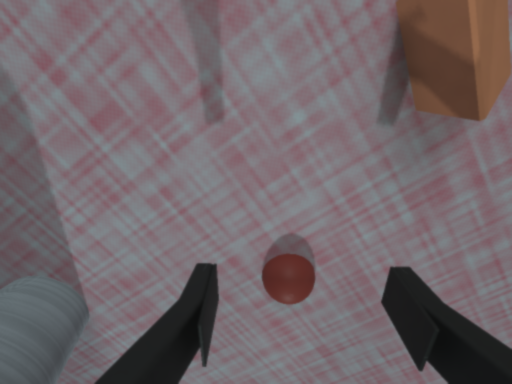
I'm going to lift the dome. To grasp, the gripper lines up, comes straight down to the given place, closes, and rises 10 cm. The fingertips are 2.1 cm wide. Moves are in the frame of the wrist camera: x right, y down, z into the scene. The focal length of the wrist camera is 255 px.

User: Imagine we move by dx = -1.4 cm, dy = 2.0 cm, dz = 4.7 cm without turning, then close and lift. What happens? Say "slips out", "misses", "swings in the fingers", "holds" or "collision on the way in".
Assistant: slips out

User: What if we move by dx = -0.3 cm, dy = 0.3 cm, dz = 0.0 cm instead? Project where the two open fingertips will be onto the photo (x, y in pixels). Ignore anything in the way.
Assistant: (210, 287) and (377, 290)

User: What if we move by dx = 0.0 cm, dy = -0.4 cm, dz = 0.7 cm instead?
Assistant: (220, 269) and (377, 271)

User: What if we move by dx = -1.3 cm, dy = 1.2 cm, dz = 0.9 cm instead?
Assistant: (194, 299) and (349, 302)
